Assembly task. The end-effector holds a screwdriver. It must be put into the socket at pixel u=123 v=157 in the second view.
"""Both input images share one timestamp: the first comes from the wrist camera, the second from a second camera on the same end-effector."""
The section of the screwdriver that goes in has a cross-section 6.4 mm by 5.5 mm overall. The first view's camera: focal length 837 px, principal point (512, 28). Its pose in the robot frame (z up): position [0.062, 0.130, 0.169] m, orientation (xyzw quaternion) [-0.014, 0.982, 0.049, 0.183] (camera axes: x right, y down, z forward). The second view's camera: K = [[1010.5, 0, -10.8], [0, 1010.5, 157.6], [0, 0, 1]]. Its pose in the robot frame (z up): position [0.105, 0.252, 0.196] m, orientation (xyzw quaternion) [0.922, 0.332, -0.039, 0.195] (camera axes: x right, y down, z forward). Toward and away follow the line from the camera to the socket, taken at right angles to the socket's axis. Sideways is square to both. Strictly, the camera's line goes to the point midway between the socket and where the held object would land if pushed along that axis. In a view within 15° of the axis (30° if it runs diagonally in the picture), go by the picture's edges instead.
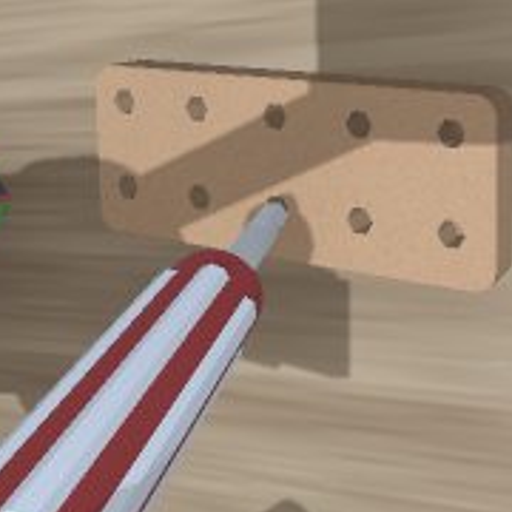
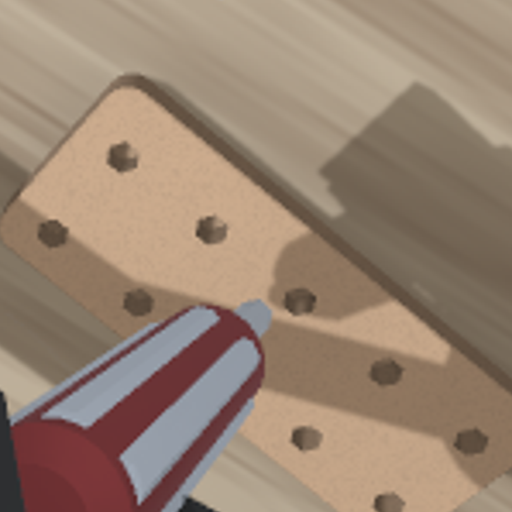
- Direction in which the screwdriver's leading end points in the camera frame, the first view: [0.00, -0.16, 0.99]
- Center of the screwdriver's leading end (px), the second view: (256, 314)
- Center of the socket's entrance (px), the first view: (451, 234)
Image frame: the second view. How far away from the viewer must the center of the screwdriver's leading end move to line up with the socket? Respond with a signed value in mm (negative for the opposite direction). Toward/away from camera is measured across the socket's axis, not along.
-25.4
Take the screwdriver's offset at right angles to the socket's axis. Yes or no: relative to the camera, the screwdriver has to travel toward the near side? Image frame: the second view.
Yes
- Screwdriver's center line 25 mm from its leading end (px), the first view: (236, 265)
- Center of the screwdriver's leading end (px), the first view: (274, 215)
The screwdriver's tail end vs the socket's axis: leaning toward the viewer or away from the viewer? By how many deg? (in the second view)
Toward, 16 degrees
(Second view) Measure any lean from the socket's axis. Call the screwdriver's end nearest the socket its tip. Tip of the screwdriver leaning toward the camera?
No
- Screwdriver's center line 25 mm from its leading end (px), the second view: (226, 343)
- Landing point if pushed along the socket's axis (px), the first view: (307, 199)
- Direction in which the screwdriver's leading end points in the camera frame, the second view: [0.43, -0.05, 0.90]
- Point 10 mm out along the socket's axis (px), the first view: (429, 250)
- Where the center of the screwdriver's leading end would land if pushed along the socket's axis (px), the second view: (254, 285)
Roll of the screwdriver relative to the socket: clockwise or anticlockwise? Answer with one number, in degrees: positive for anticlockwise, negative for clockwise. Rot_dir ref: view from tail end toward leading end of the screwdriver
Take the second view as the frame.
0
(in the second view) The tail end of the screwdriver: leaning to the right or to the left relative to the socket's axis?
Left
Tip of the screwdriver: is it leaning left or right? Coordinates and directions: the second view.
Right.
